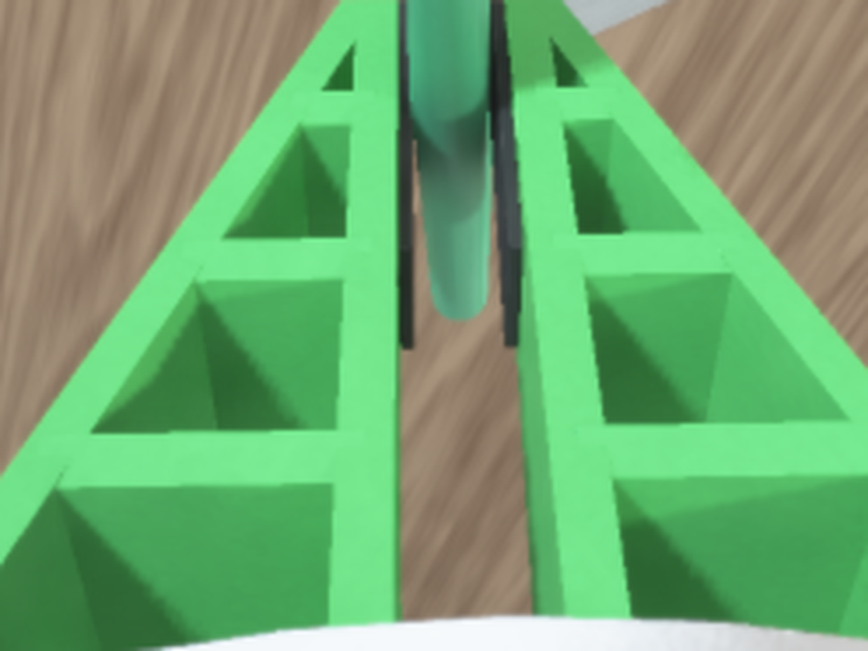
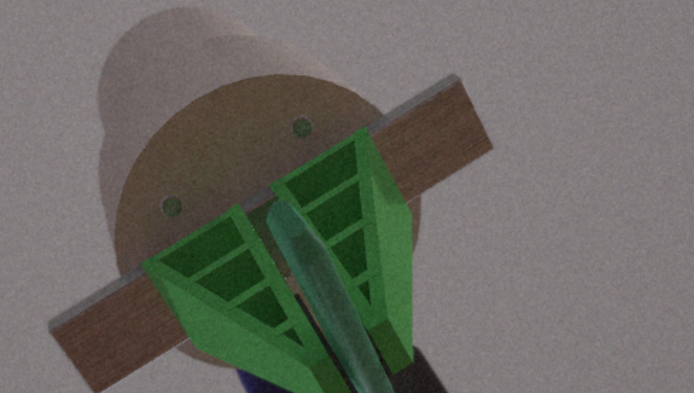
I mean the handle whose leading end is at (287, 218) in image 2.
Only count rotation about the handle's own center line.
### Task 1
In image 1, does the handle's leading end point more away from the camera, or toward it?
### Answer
Away

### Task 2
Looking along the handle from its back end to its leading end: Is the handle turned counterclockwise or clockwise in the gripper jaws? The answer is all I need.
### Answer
Clockwise

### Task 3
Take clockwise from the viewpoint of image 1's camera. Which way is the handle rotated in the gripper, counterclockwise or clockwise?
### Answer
Clockwise

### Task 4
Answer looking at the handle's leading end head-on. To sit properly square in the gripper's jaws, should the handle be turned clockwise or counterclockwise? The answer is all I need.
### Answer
Clockwise

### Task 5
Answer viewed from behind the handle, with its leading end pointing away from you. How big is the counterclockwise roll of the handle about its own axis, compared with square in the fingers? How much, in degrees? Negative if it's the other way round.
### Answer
-4
